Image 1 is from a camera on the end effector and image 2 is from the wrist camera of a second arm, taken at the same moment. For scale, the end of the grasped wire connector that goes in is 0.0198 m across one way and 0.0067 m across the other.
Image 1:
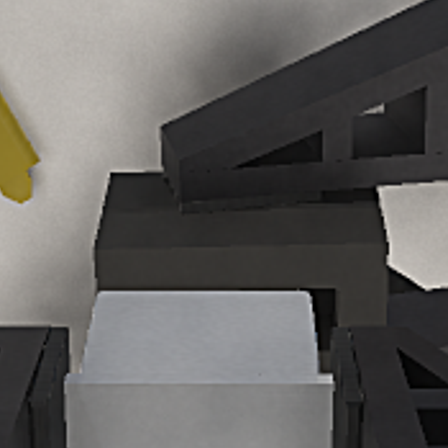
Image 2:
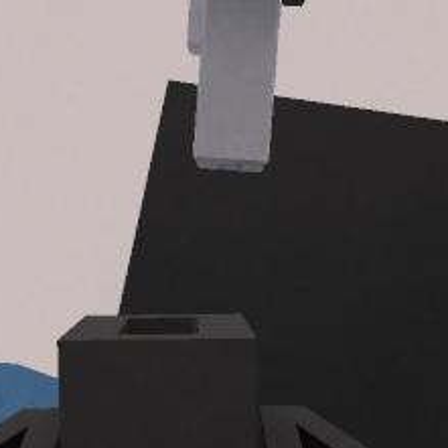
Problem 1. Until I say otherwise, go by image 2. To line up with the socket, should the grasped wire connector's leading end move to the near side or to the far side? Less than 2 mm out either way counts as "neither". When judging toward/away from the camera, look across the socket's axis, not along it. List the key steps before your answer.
Image 2: leading end at [229, 166], socket at [160, 325]
Image 1: leading end at [203, 324], socket at [242, 322]
Let g be the gap along the axis, d the offset away from image 2's camera, and s the offset to the right in image 2
s ≈ 6.8 mm
In image 2 it looks 15.1 mm out along the axis: 1.0 g + 0.08 d = 15.1
In image 1 it looks -3.6 mm across the axis (right is positive): -1.0 d - 0.02 s = -3.6
Solving: g = 14.8 mm, d = 3.5 mm
Final answer: near side
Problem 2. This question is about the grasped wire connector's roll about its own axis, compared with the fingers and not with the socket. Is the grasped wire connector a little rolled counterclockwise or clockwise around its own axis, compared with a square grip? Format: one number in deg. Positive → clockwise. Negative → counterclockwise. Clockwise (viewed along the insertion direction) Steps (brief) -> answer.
Across its leading end, its midline runs from [195, 164] to [264, 168]
Square in the fingers, that would run from [195, 164] to [264, 168]
So it's rolled about 0°
Final answer: 0
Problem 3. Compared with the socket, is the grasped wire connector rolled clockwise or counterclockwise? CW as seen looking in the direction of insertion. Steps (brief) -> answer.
Across its leading end, its midline runs from [195, 164] to [264, 168]
Matched to the socket, that would run from [195, 164] to [264, 169]
So it's rolled about 2° clockwise
Final answer: clockwise
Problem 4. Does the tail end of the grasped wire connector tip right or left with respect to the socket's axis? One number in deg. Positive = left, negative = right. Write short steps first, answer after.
Leading end at [229, 166]
10 mm back along its center line: [237, 57]
If it were straight, that would be at [229, 57]
The difference has a component of 8.4 px right
At about 10.59 px/mm, that's 8.4 / 10.59 = 0.8 mm
Its tail end leans asin(0.8 / 10) = 5° that way, so its leading end points left
Final answer: -5
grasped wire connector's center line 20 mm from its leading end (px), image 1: [199, 411]
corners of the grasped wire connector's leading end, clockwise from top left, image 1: [96, 290], [310, 290], [309, 358], [99, 357]
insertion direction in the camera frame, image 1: [0.02, -0.50, 0.87]
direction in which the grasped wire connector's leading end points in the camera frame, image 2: [-0.07, 0.97, 0.22]
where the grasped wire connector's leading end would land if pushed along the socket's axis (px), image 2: [230, 321]
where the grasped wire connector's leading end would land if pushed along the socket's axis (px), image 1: [207, 261]
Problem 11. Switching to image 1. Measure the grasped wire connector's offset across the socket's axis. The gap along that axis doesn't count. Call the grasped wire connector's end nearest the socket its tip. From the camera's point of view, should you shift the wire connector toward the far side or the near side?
The far side
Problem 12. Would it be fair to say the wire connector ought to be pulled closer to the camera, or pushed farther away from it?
pushed
